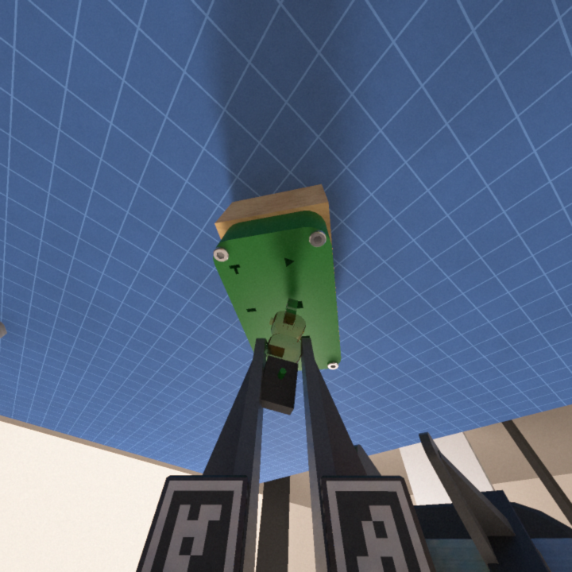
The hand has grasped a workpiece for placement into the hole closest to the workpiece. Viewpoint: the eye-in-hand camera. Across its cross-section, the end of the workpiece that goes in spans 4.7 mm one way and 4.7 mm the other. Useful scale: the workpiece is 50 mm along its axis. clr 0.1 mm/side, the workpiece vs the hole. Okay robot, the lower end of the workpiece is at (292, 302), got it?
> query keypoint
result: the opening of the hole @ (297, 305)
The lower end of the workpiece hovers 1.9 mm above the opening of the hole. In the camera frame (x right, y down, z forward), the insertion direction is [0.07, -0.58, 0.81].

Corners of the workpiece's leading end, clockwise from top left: (288, 297), (298, 300), (295, 307), (286, 304)
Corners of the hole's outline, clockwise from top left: (292, 301), (301, 300), (303, 308), (293, 309)
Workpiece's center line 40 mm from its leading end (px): (279, 378)
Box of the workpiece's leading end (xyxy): [286, 297, 298, 307]
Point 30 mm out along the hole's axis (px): (297, 356)
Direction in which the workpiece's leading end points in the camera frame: [0.15, -0.57, 0.81]
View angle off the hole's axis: 42°
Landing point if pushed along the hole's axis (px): (292, 300)
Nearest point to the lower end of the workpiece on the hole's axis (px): (297, 307)

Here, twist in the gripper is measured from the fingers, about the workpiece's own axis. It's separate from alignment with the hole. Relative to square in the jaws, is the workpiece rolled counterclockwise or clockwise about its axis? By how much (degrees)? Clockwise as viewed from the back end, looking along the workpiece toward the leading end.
Unclear from this view: probably between 39° clockwise and 5° clockwise. A closer look or another angle would help.

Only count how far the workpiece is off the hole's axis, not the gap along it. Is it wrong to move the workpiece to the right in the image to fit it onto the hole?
No

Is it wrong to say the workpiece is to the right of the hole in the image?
Yes

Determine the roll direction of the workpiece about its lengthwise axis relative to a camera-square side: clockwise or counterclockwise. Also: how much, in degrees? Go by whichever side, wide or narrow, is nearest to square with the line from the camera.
Unclear from this view: somewhere between 32° clockwise and 2° counterclockwise. A closer look or another angle would help.

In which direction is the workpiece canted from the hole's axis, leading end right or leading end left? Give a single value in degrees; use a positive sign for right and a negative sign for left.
5

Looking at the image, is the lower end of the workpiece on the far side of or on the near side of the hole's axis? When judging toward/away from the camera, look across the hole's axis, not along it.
Near side

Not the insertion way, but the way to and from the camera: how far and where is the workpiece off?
3.2 mm too close to the camera

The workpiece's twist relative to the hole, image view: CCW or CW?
CW

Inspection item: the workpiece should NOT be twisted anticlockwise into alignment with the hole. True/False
False
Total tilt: 5°
